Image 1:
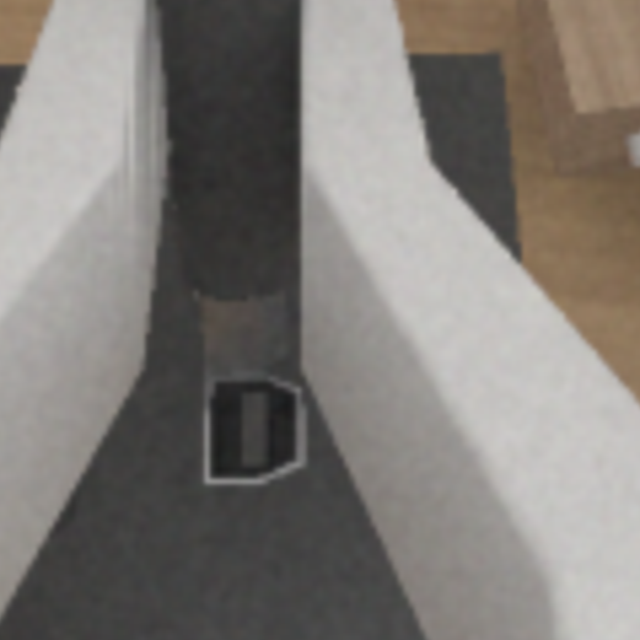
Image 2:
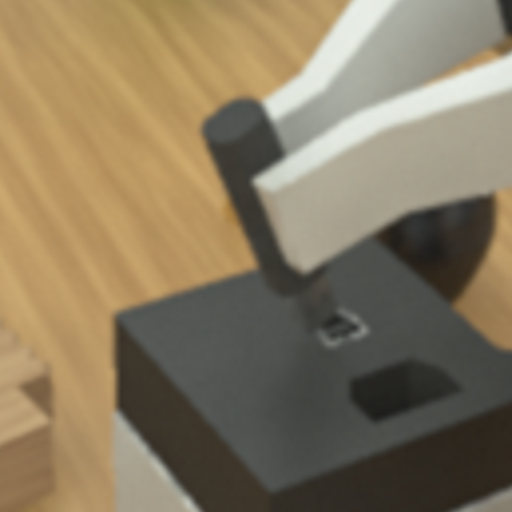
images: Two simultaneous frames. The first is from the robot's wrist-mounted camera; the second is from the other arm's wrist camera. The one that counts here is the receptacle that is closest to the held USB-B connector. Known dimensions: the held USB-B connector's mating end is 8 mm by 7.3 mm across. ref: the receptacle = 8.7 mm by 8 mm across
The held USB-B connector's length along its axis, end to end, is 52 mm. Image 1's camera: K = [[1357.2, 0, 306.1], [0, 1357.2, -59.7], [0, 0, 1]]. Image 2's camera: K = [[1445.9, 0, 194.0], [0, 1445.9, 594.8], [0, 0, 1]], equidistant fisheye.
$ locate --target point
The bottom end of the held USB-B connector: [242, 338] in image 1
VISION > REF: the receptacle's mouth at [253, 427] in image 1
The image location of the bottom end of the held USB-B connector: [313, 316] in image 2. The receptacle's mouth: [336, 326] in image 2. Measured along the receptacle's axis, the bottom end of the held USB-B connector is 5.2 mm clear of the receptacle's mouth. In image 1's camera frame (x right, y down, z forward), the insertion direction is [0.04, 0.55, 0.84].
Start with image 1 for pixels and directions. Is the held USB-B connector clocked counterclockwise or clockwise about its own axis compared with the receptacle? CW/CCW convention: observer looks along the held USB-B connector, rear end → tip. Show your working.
Across its tip, its midline runs from [202, 343] to [282, 333]
Matched to the receptacle, that would run from [202, 338] to [283, 338]
So it's rolled about 9° counterclockwise
Final answer: Counterclockwise
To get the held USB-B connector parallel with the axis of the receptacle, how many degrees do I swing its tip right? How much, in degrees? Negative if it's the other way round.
+8
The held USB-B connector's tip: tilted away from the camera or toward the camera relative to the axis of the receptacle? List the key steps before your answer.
Tip at [242, 338]
30 mm back along its center line: [231, 87]
If it were straight, that would be at [208, 212]
The difference has a component of 124.4 px away from the camera
At about 12.25 px/mm, that's 124.4 / 12.25 = 10.2 mm
Its rear end leans asin(10.2 / 30) = 20° that way, so its tip points toward the camera
Final answer: Toward
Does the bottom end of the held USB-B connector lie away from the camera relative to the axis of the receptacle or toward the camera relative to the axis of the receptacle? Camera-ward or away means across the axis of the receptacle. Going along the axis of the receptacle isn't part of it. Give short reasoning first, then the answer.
Image 1: tip at [242, 338], receptacle at [253, 427]
Image 2: tip at [313, 316], receptacle at [336, 326]
Let g be the gap along the axis, d the offset away from image 1's camera, and s the offset to the right in image 1
s ≈ 1.2 mm
In image 1 it looks 7.5 mm out along the axis: 0.24 g + 0.97 d - 0.02 s = 7.5
In image 2 it looks 1.5 mm out along the axis: 0.81 g - 0.48 d + 0.35 s = 1.5
Solving: g = 5.2 mm, d = 6.5 mm
Final answer: Away
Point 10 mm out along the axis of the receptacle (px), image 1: [245, 398]
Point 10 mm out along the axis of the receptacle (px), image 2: [340, 286]
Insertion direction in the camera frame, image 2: [-0.01, 0.68, 0.74]
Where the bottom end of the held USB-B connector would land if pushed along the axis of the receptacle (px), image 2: [311, 337]
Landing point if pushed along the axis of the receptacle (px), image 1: [247, 354]
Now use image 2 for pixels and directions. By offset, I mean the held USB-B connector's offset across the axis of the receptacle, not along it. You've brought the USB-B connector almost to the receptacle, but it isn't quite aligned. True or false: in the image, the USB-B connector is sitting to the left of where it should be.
True
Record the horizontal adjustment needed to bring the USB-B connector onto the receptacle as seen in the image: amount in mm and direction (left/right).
4.8 mm right
